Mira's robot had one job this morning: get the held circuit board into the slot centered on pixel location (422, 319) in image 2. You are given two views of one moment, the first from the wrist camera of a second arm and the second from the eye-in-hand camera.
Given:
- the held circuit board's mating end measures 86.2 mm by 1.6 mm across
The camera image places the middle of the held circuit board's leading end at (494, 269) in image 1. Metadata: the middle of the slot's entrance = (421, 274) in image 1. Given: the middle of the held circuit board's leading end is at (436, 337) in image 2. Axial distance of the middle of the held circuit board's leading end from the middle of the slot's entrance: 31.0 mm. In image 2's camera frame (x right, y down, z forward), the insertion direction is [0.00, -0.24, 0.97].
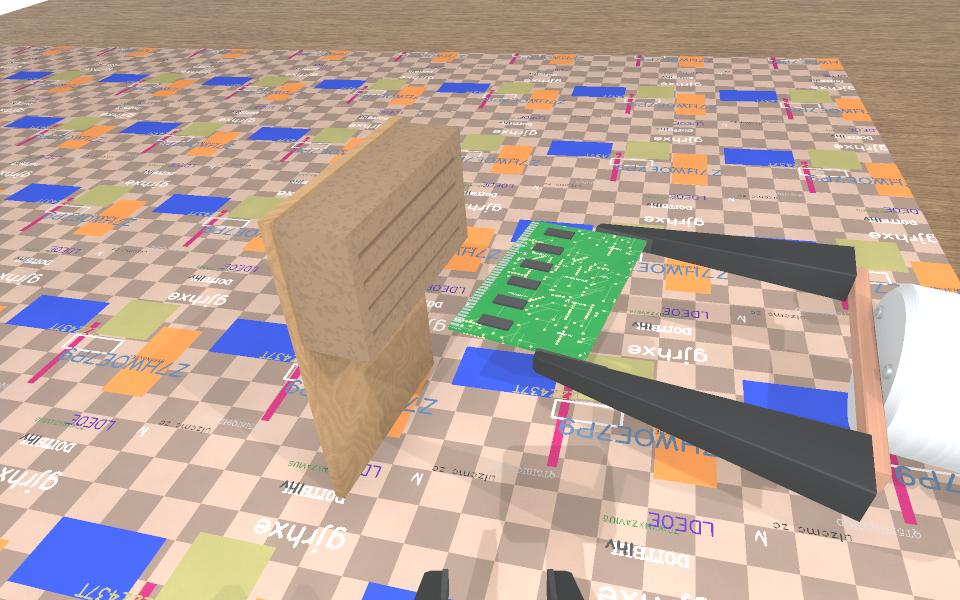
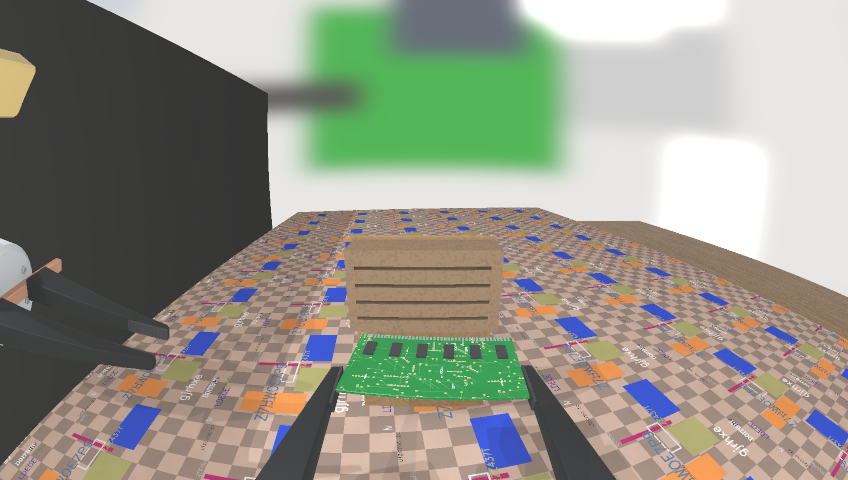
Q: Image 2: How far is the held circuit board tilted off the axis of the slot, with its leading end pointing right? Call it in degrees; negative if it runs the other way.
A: 4

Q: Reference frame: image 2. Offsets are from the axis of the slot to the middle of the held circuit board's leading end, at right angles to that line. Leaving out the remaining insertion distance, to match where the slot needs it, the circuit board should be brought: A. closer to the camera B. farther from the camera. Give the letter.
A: B

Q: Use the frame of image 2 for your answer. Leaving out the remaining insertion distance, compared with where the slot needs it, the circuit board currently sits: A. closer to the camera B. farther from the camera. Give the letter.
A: A
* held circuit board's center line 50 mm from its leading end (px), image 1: (609, 293)
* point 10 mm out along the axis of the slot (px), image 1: (442, 277)
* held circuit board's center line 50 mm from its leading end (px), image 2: (431, 392)
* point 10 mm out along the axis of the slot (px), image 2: (422, 326)
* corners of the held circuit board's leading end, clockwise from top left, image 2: (365, 333), (507, 337), (507, 339), (365, 335)
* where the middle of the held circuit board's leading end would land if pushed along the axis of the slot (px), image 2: (434, 314)
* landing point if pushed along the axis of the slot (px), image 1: (428, 258)
